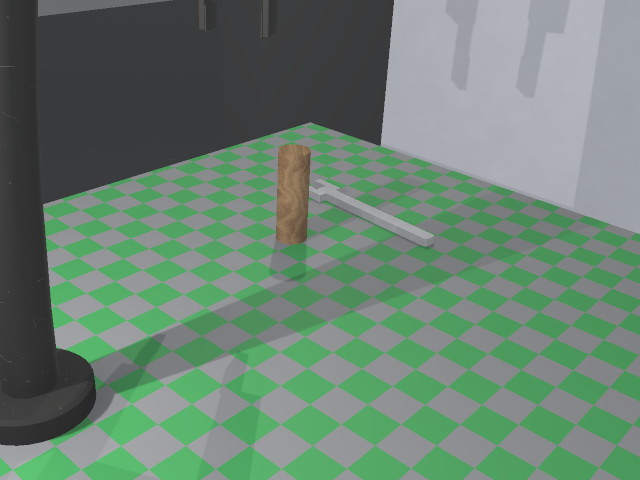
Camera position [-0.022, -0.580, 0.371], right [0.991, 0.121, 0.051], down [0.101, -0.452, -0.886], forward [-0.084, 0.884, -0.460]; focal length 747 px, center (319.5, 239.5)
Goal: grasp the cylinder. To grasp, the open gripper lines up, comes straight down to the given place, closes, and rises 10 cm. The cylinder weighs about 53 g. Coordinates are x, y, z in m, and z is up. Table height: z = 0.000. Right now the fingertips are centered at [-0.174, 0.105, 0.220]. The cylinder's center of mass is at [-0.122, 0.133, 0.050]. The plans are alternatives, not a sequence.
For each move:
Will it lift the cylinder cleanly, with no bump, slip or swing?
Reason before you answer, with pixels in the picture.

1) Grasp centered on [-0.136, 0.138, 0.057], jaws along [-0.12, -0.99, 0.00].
Open fingertips: [272, 195] and [287, 176]
Their height above the table: 0.057 m
Way in: clear.
The fingers overlap it by 0.043 m from their tips.
Width at the pads: 0.031 m
Once gripped, the pads press on it about 15° from head-on.
Weight: about 53 g
Center of mass: [292, 194], 0.012 m horizontally from the middle of where it's gripped
The pads can hold that.
Answer: Yes

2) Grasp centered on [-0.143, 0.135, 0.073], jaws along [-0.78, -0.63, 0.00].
Open fingertips: [251, 176] and [295, 168]
Their height above the table: 0.073 m
Way in: a finger hits the cylinder at [302, 147].
Answer: No

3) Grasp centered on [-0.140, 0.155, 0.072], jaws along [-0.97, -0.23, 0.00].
Open fingertips: [254, 166] and [304, 166]
Their height above the table: 0.072 m
Way in: clear.
The fingers overlap it by 0.028 m from their tips.
They only catch its edge, so the first finger pushes it aside.
Answer: No

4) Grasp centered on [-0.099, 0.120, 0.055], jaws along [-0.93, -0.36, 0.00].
Open fingertips: [287, 199] and [337, 196]
Their height above the table: 0.055 m
Way in: a finger hits the cylinder at [286, 155].
Answer: No
